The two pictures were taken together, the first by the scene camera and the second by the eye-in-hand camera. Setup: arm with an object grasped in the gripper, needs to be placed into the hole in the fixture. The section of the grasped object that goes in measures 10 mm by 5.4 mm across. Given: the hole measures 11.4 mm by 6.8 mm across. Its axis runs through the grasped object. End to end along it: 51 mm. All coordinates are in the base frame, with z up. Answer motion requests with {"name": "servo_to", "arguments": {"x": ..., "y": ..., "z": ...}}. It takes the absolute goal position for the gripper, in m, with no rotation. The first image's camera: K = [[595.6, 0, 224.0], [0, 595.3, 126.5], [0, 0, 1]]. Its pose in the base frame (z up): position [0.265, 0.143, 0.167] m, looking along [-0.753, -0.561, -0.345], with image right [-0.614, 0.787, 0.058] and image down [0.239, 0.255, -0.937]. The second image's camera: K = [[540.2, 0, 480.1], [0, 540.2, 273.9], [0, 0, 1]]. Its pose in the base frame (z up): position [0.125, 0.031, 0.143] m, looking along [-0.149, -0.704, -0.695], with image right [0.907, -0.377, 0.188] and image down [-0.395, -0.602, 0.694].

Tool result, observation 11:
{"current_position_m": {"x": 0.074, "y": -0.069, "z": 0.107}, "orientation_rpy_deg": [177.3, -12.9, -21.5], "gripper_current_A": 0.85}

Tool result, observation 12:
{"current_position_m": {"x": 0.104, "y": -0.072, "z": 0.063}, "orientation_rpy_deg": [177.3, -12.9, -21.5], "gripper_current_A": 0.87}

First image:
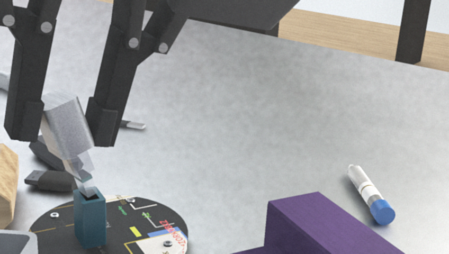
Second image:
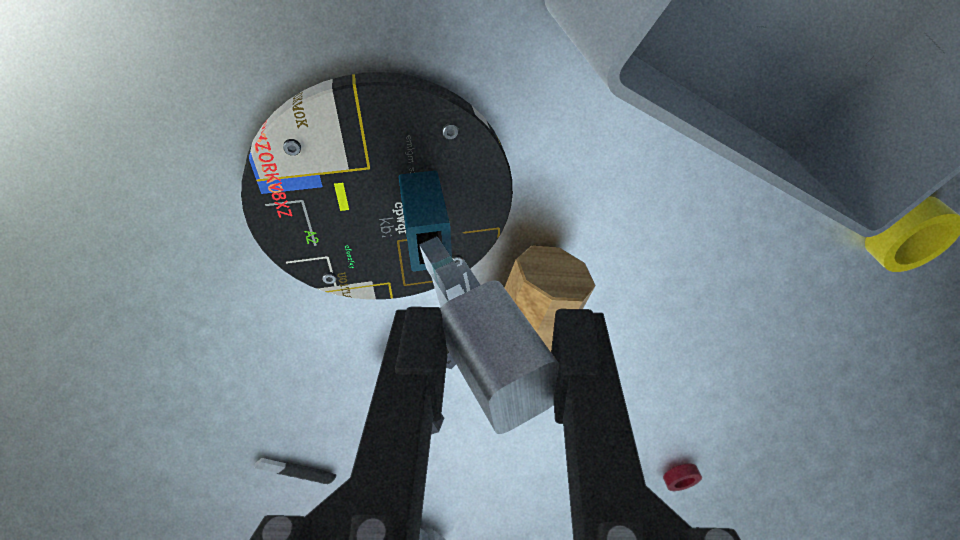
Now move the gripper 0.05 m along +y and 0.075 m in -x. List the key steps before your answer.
Now at {"x": 0.104, "y": -0.072, "z": 0.063}
Move by {"x": -0.075, "y": 0.050, "z": 0.000}
x: 0.104 - 0.075 = 0.029
y: -0.072 + 0.050 = -0.022
z: 0.063 + 0.000 = 0.063
Final answer: {"name": "servo_to", "arguments": {"x": 0.029, "y": -0.022, "z": 0.063}}

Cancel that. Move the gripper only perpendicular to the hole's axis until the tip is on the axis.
{"name": "servo_to", "arguments": {"x": 0.104, "y": -0.072, "z": 0.063}}
